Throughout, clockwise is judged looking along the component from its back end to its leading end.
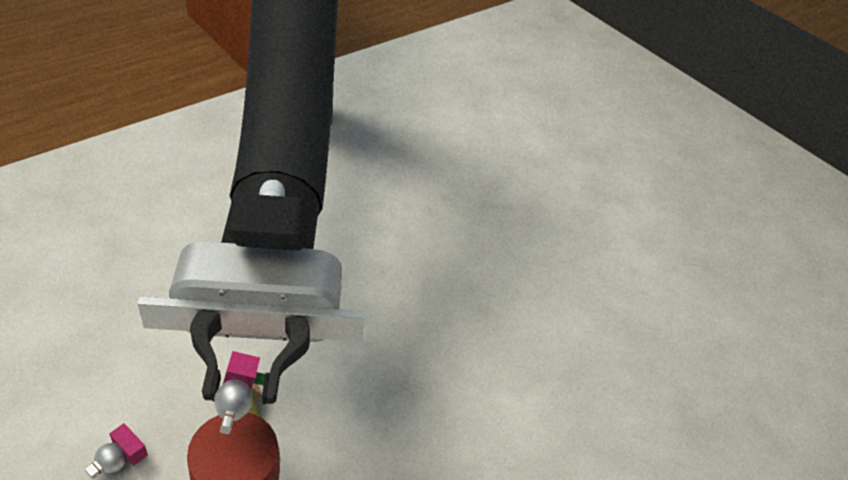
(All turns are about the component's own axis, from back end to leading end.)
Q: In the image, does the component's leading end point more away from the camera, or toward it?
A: Toward
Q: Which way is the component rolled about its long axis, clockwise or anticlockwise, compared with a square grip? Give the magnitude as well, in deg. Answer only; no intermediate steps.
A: 13 deg anticlockwise
